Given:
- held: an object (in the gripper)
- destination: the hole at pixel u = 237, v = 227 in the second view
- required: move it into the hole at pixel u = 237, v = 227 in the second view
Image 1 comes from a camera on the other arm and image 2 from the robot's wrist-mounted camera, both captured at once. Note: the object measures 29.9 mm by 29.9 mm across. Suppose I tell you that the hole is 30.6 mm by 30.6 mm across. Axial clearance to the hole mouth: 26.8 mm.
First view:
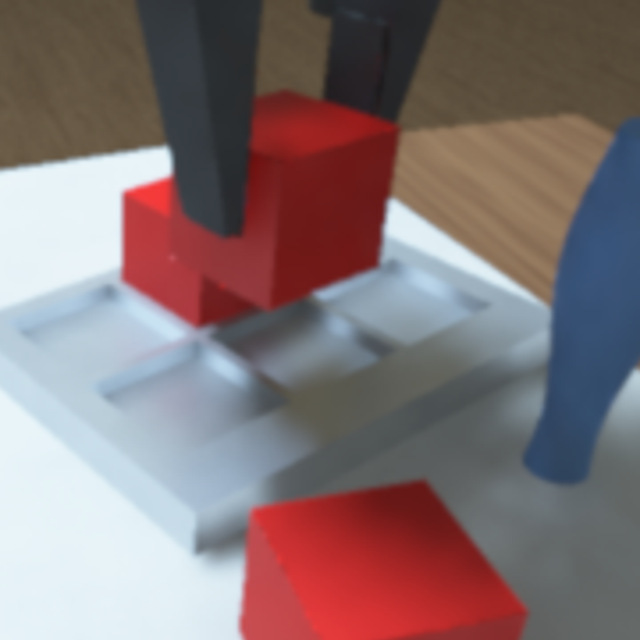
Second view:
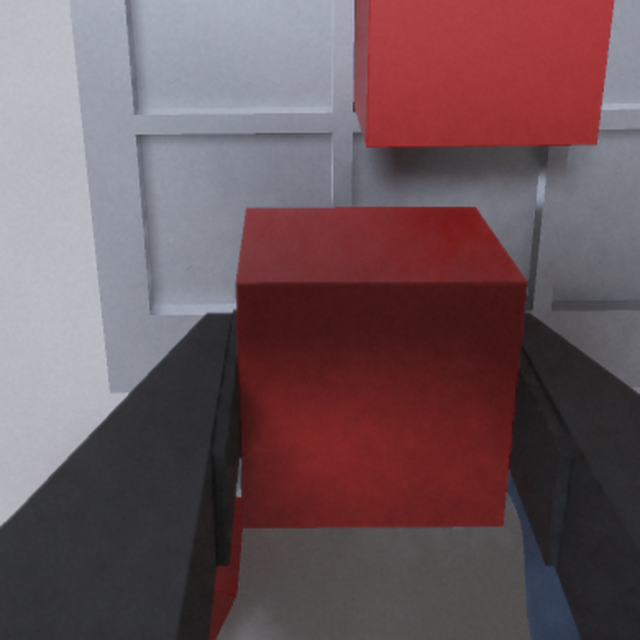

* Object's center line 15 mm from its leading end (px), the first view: (278, 191)
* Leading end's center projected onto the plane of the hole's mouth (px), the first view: (260, 372)

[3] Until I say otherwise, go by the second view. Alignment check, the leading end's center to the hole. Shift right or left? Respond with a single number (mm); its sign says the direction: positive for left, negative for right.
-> +18
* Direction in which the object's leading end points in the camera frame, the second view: [-0.01, -0.38, 0.93]
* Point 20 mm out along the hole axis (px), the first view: (192, 311)

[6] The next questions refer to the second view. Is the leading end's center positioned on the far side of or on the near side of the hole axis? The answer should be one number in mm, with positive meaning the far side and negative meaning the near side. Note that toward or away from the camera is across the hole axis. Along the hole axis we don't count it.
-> +3

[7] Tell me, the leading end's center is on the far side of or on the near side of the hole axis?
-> Far side
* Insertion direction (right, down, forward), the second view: [0.00, -0.40, 0.92]
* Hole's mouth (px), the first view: (188, 393)
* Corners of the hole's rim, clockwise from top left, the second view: (135, 134), (333, 132), (332, 313), (150, 315)
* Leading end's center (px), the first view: (272, 262)

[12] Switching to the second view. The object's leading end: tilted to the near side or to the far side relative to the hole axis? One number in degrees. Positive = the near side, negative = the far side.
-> -2

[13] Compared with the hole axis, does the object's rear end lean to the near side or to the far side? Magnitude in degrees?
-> Near side, 2 degrees

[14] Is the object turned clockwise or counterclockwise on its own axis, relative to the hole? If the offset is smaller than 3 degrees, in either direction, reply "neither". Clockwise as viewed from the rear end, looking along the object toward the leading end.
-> neither
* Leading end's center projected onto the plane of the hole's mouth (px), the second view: (347, 246)
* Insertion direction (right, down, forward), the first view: [0.01, 0.80, 0.60]
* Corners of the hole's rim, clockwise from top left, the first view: (87, 385), (196, 340), (291, 402), (178, 456)
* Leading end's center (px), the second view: (358, 312)
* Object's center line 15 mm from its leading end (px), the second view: (366, 359)
